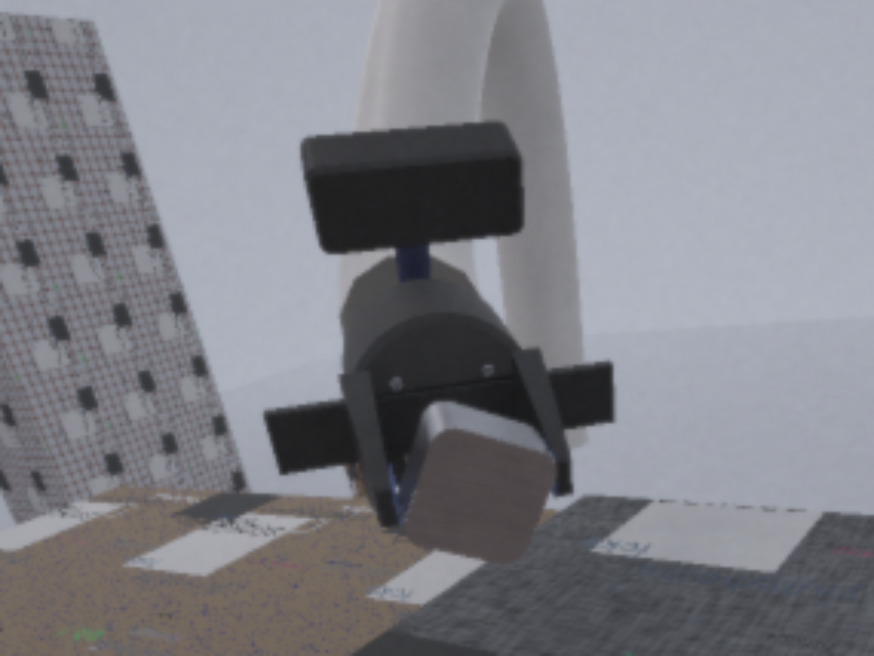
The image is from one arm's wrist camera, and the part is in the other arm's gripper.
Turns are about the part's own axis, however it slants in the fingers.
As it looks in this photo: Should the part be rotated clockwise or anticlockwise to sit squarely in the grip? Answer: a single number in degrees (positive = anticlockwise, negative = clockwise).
26.0

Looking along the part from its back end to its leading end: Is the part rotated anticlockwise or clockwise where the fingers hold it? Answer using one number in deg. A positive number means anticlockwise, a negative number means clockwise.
26.0
